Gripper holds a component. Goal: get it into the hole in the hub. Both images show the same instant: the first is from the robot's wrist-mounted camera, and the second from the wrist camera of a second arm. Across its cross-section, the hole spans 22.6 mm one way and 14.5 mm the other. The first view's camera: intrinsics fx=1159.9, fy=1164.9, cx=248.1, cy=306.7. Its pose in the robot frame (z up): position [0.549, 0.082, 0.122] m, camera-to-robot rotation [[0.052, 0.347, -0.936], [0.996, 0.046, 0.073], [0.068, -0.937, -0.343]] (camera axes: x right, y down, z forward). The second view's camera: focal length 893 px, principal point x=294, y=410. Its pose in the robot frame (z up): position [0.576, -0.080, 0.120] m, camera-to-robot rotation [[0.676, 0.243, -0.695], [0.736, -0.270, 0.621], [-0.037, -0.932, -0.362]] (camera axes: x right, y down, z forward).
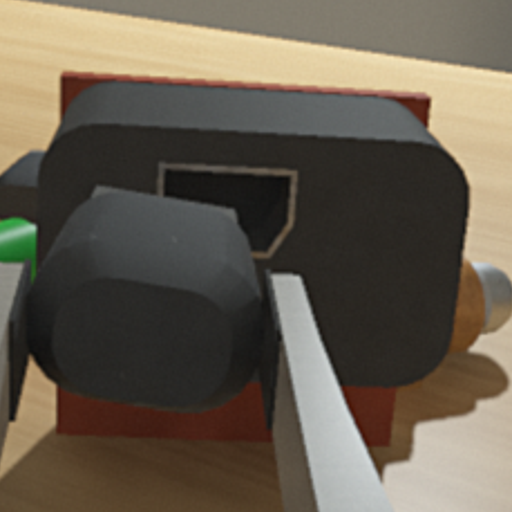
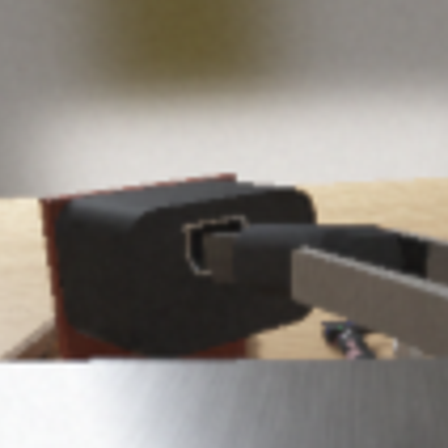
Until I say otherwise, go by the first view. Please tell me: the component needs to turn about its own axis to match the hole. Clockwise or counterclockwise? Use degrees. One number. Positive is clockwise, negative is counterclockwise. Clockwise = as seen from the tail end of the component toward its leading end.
-7
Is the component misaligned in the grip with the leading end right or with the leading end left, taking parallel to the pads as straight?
right
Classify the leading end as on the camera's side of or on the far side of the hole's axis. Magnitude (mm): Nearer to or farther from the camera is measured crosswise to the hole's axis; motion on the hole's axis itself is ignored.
camera's side, 2 mm
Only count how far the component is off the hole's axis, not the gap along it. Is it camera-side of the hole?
Yes.
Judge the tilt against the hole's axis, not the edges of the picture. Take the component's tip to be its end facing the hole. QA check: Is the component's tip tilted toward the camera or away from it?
The tip is tilted 5° away from the camera.
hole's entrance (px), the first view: x=225, y=211
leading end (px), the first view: x=159, y=240
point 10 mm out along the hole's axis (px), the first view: x=227, y=227
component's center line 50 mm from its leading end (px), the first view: x=145, y=326
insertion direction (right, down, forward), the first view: [-0.05, -0.35, 0.94]
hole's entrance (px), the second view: x=217, y=245
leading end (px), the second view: x=234, y=256
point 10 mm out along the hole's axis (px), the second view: x=237, y=249
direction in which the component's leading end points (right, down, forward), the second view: [-0.66, -0.16, 0.74]
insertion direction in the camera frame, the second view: [-0.68, -0.24, 0.70]
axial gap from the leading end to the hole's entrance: 23 mm
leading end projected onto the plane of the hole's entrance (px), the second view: x=188, y=247
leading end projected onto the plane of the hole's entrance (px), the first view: x=161, y=202
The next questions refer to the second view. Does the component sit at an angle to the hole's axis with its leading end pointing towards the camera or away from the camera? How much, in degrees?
away, 3 degrees
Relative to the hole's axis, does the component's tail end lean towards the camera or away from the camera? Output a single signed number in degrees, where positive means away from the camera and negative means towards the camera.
-3
